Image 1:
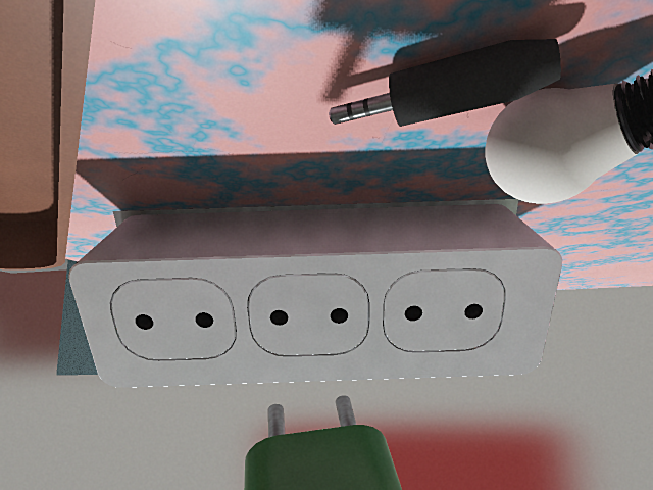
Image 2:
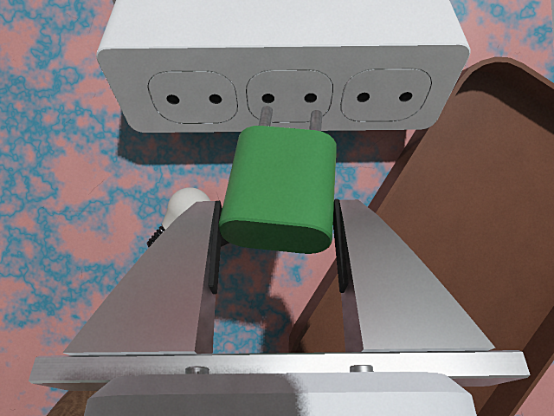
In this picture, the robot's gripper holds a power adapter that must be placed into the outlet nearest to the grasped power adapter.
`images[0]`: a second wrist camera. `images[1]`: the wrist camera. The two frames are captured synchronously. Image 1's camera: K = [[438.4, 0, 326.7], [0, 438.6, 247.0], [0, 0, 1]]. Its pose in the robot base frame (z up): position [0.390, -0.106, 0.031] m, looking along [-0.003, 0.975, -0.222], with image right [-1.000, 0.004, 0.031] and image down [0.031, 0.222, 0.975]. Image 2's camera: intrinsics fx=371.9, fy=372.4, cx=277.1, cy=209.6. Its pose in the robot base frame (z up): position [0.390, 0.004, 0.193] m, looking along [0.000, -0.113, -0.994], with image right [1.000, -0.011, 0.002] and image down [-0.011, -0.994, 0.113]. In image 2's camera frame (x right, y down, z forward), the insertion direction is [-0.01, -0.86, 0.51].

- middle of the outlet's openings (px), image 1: (309, 316)
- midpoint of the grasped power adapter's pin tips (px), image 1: (309, 404)
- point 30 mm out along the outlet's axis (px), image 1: (306, 382)
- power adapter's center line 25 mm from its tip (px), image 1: (320, 484)
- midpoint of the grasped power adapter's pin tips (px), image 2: (291, 111)
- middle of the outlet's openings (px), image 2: (289, 98)
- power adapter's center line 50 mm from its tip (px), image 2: (276, 224)
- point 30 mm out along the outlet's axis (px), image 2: (291, 150)
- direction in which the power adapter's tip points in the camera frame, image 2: [0.12, -0.85, 0.52]
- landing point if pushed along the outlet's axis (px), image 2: (290, 71)
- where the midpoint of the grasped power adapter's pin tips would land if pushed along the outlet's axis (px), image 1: (310, 353)
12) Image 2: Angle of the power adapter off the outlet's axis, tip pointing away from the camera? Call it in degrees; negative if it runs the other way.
+1
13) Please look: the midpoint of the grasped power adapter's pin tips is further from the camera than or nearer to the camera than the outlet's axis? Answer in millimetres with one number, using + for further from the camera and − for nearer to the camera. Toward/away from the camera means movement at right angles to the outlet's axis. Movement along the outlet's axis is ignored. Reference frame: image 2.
-14
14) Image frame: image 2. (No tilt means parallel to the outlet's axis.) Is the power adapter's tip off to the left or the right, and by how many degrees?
The right, 7°
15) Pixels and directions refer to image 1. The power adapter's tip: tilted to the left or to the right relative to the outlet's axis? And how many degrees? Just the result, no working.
left, 7°
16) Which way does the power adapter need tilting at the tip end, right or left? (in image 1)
Right
